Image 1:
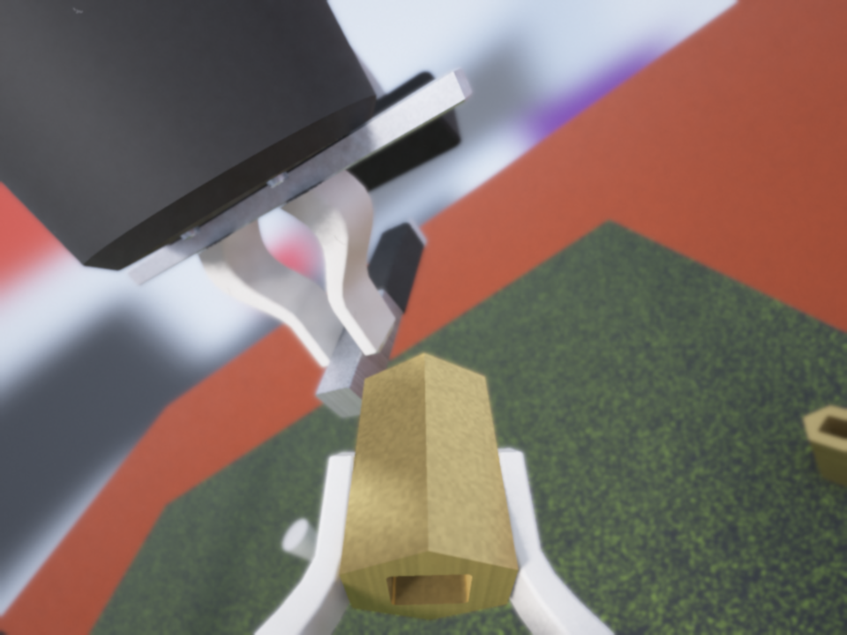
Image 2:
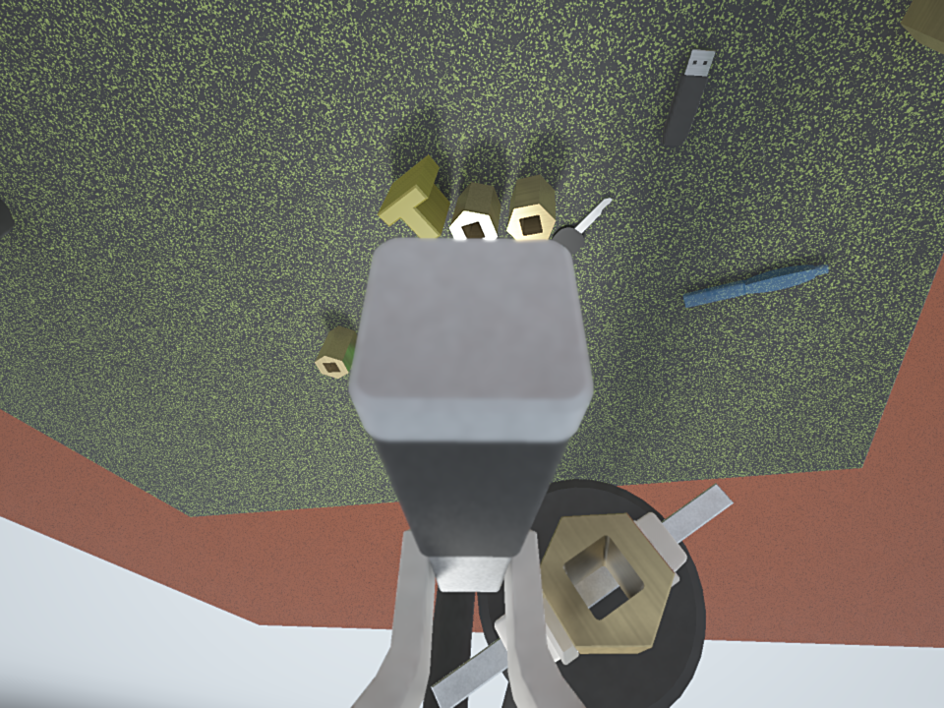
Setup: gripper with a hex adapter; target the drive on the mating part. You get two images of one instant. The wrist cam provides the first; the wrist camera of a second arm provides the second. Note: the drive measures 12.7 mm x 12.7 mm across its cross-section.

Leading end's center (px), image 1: (425, 399)
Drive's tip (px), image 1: (344, 403)
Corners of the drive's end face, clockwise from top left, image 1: (313, 394), (347, 386), (375, 412), (341, 418)
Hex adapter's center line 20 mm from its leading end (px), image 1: (427, 479)
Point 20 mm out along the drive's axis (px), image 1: (319, 472)
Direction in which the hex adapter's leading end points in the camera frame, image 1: [-0.02, -0.63, 0.78]
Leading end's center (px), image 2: (602, 575)
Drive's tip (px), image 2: (469, 558)
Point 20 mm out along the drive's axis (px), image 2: (469, 574)
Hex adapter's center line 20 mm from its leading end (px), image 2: (601, 588)
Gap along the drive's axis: 5.7 mm
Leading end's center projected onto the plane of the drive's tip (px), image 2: (609, 571)
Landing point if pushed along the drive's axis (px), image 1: (429, 379)

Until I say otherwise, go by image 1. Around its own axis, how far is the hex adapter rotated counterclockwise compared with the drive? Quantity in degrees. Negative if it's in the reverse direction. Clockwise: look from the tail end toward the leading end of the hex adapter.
-30

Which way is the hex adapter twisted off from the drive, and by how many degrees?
Clockwise, 30°

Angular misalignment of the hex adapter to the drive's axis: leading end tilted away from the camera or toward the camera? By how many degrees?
9° away

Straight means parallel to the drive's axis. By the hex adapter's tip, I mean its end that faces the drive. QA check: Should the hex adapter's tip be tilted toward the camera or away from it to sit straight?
The tip should be tilted 9° toward the camera.

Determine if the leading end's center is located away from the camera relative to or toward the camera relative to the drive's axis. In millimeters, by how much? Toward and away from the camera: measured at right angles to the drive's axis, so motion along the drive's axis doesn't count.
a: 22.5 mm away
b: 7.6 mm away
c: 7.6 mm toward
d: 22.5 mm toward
d

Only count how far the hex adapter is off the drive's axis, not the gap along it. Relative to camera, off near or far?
Near

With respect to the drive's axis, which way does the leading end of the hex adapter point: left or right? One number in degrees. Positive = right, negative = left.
-9

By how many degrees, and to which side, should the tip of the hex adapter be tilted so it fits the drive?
9° to the right

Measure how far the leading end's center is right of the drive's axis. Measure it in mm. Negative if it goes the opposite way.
19.5

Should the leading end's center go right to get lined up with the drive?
No
